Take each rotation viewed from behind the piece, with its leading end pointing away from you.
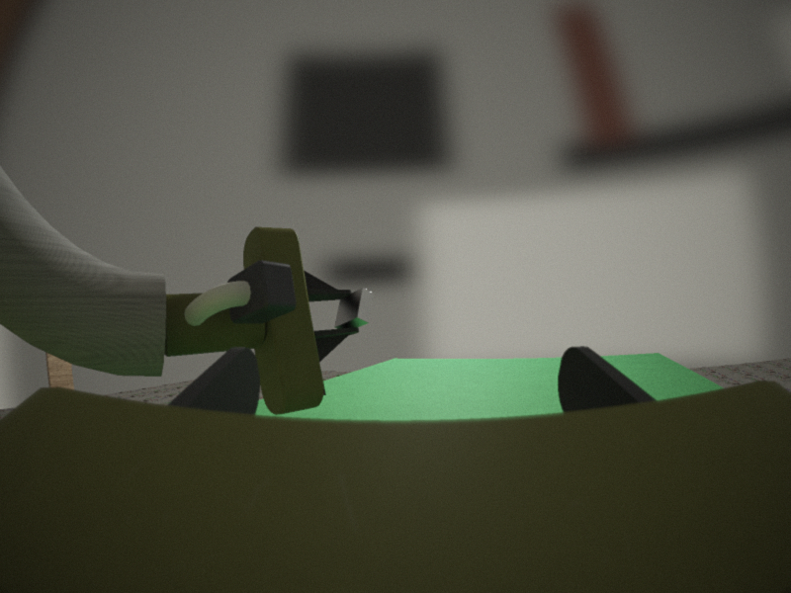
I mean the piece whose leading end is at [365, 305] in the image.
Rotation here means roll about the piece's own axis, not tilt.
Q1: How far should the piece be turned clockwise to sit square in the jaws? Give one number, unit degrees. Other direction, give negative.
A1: 26
